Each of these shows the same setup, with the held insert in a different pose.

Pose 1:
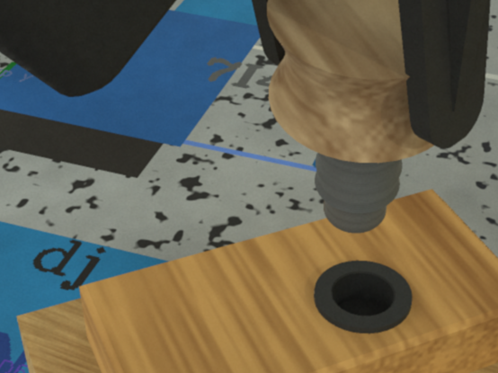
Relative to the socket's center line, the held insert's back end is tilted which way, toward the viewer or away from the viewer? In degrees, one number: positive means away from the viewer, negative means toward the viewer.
-11
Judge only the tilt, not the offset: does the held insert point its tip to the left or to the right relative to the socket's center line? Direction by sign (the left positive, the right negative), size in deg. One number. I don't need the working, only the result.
0
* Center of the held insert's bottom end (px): [354, 210]

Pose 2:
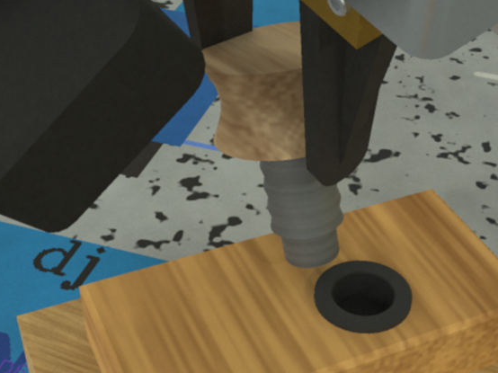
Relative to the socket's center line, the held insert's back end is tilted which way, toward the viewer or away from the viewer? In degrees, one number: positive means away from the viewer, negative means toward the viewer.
11
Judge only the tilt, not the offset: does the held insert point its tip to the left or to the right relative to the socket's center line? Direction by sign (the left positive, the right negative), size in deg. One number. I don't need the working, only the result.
-11
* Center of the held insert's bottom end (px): [312, 254]

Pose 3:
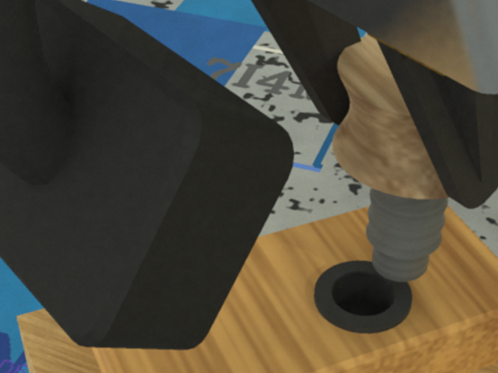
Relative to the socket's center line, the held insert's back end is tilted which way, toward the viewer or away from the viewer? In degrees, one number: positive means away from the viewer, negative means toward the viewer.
0
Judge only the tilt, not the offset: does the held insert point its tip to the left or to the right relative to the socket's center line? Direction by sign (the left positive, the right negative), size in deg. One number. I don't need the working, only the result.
0
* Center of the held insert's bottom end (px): [399, 263]

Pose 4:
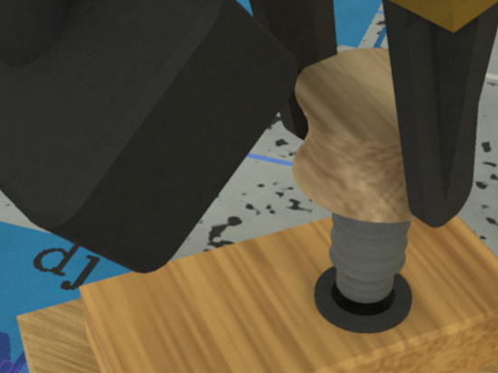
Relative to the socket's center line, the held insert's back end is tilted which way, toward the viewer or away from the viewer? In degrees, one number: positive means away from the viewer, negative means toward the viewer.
0
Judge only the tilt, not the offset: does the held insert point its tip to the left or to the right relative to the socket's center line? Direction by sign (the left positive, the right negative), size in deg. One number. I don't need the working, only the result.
0
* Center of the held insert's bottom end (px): [364, 284]

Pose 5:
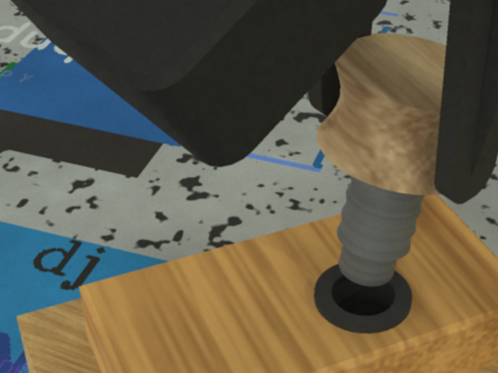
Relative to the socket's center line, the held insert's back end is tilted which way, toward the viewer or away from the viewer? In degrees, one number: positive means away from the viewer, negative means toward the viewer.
6
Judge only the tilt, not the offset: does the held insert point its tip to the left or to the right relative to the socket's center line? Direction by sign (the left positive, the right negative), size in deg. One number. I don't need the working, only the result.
7
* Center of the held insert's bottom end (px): [365, 269]

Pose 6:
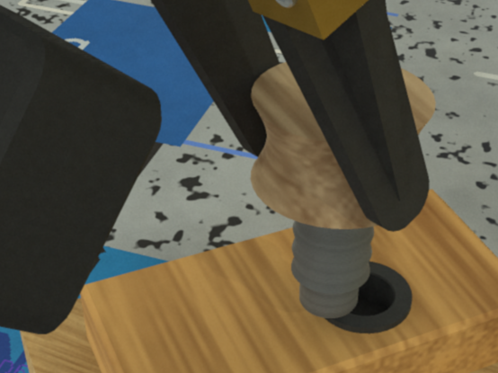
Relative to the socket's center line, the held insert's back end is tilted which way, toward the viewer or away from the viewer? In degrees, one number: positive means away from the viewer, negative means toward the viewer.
3
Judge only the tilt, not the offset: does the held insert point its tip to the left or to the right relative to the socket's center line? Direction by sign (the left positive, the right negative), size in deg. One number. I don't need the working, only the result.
0
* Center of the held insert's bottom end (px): [328, 299]

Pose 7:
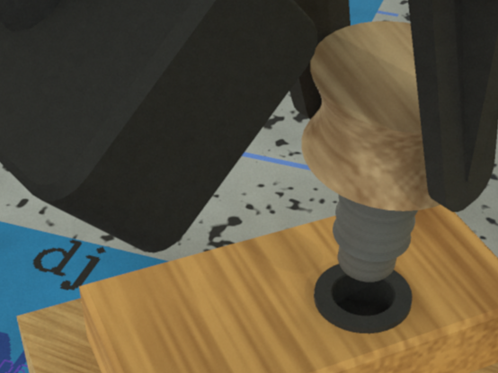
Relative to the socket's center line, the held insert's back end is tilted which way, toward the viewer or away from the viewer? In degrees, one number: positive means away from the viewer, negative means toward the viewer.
-5
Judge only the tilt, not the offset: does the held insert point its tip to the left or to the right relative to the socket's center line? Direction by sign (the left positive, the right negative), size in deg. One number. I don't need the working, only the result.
4
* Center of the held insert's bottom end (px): [366, 261]

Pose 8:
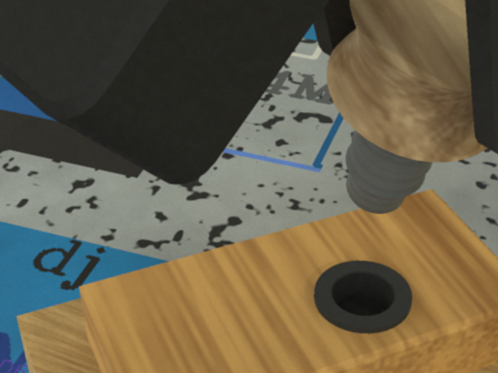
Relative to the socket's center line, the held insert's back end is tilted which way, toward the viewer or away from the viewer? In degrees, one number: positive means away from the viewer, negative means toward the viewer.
-15
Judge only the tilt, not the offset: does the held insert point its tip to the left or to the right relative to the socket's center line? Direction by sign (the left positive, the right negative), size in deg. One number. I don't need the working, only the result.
11
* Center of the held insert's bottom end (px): [375, 190]
